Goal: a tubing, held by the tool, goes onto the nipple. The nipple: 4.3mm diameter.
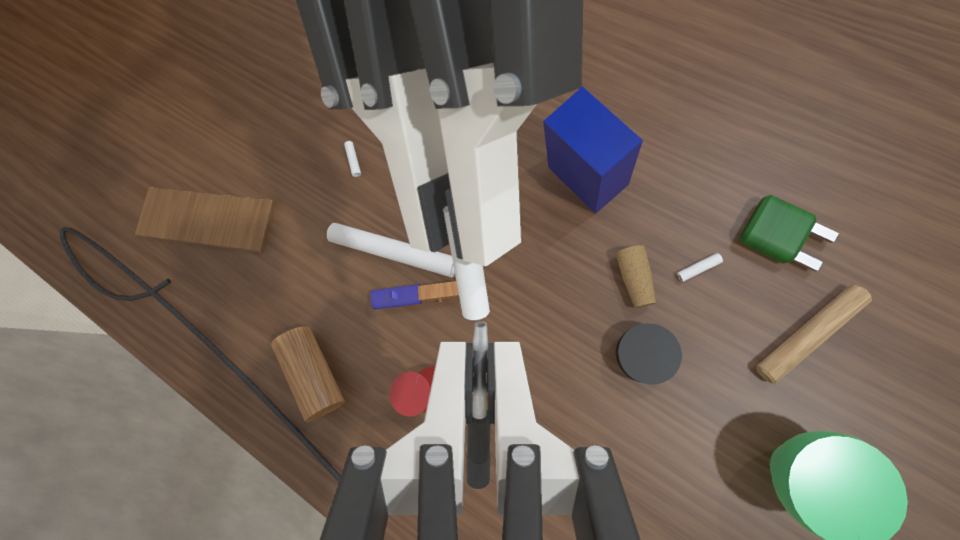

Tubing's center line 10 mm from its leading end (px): (470, 280)
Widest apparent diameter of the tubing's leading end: 27 px
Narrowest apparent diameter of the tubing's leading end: 14 px
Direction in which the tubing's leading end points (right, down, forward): [0.14, 0.88, 0.45]
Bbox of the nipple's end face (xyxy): [474, 321, 487, 327]
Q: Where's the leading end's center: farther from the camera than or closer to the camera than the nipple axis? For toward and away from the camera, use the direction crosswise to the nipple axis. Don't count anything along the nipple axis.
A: Farther
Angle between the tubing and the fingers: 0 degrees
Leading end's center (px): (476, 313)
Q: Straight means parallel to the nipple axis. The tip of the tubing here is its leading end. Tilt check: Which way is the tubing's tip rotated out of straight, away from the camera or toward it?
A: The tip is rotated 5° away from the camera.
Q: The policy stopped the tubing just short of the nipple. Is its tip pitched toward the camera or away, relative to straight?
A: Its tip is pitched away from the camera.
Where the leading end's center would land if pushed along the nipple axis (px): (476, 322)
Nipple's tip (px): (480, 324)
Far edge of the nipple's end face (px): (480, 321)
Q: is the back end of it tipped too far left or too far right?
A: left
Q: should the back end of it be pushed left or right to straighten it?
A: right
